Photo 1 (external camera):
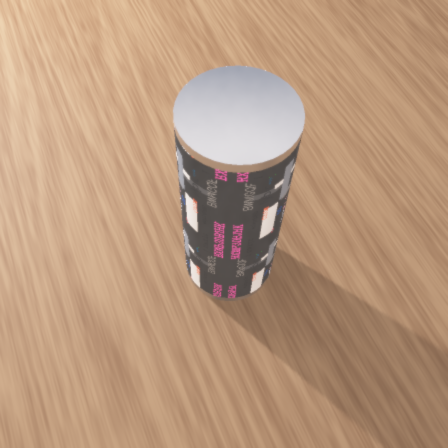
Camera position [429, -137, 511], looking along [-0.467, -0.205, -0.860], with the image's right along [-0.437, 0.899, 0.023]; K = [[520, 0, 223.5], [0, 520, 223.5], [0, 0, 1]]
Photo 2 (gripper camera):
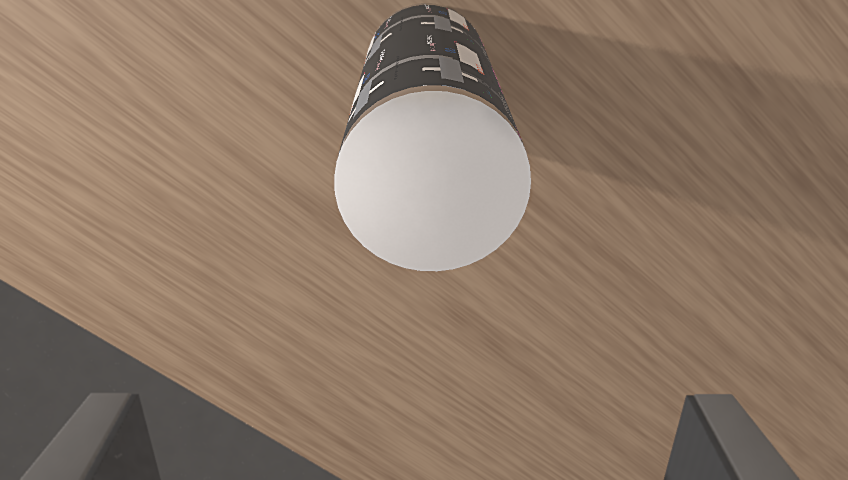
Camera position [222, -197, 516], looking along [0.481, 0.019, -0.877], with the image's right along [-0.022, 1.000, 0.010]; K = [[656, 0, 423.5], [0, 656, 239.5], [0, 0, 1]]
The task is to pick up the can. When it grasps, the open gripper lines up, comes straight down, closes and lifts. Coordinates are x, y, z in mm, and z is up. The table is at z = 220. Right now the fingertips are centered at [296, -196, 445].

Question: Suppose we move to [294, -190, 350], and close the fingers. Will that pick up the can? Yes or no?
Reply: Yes
